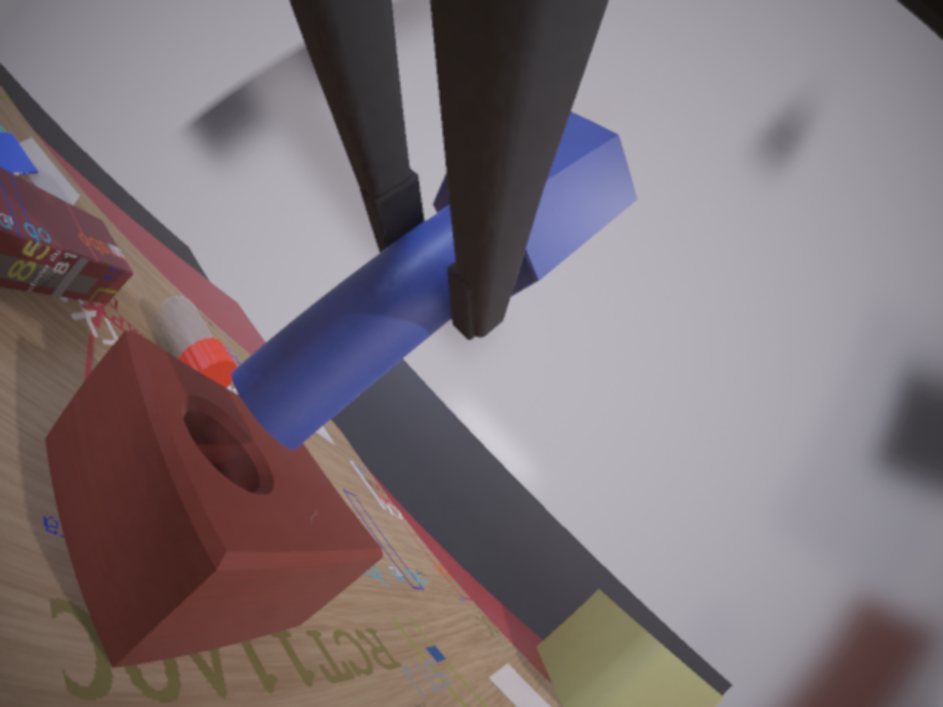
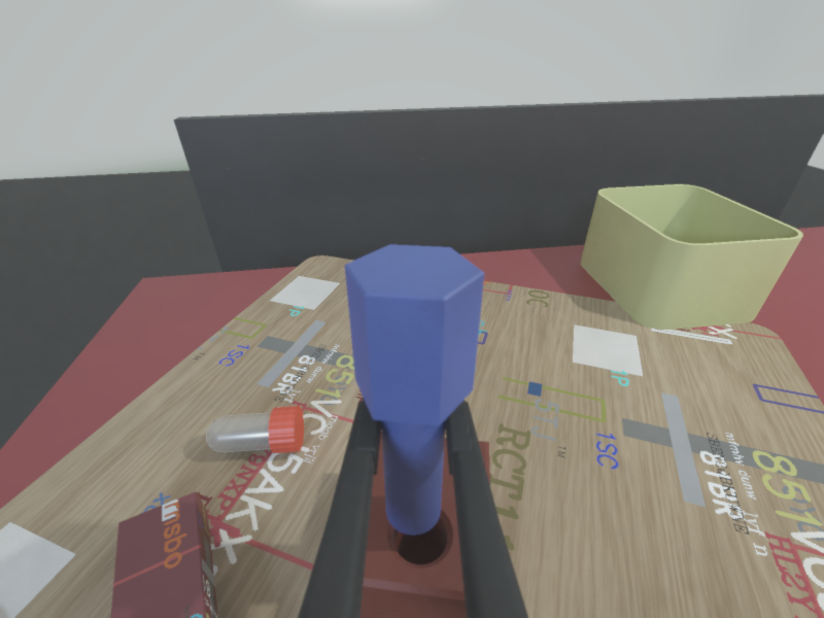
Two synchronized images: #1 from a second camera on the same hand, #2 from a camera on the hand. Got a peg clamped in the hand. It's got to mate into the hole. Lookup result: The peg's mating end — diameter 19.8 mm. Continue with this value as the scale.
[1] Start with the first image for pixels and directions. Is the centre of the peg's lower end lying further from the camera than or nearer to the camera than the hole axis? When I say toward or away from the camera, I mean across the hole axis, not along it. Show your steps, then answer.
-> The first image: tip at (264, 410), hole at (229, 444)
The second image: tip at (413, 508), hole at (420, 532)
Let g be the gap along the axis, d the offset away from the first image's camera, and s the offset downward in the first image
s ≈ 0.1 mm
In the first image it looks 9.8 mm out along the axis: 0.92 g + 0.38 d = 9.8
In the second image it looks 7.8 mm out along the axis: 0.45 g + 0.78 d + 0.45 s = 7.8
Solving: g = 8.6 mm, d = 5.0 mm
Final answer: Further
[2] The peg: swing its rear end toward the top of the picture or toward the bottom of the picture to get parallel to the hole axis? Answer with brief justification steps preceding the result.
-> Tip at (264, 410)
50 mm back along its center line: (453, 257)
If it were straight, that would be at (450, 245)
The difference has a component of 11.2 px toward the bottom of the picture
At about 4.77 px/mm, that's 11.2 / 4.77 = 2.3 mm
Its rear end leans asin(2.3 / 50) = 3° that way, so its tip points toward the top of the picture
Final answer: Up
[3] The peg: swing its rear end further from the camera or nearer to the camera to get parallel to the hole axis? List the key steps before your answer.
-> Tip at (264, 410)
50 mm back along its center line: (453, 257)
If it were straight, that would be at (450, 245)
The difference has a component of 4.2 px further from the camera
At about 1.47 px/mm, that's 4.2 / 1.47 = 2.9 mm
Its rear end leans asin(2.9 / 50) = 3° that way, so its tip points nearer to the camera
Final answer: Nearer
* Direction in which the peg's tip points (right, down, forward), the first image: [-0.74, 0.63, -0.25]
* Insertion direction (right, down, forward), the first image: [-0.73, 0.66, -0.19]
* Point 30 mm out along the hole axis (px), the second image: (419, 485)
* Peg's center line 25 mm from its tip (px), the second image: (413, 461)
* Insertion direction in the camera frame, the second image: [0.01, 0.82, 0.57]
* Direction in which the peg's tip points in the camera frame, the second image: [0.00, 0.86, 0.51]
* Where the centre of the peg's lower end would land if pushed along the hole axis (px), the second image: (413, 520)
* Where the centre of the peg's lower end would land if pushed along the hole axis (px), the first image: (236, 437)
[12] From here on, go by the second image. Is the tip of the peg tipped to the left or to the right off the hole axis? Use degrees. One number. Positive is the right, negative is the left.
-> -1
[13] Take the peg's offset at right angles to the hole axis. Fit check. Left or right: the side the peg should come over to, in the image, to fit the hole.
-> Right
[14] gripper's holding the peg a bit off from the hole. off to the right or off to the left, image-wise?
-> to the left
